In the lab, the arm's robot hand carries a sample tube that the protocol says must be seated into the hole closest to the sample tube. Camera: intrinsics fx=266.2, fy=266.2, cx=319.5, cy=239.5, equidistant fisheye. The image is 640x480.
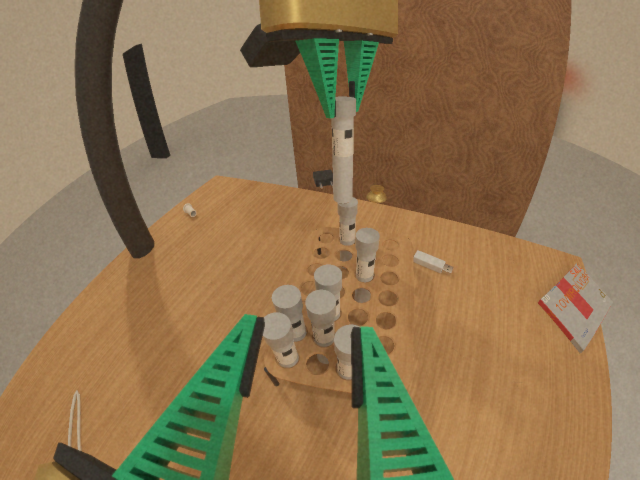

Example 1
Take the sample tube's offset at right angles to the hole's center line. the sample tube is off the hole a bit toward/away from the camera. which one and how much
away, 4.3 mm
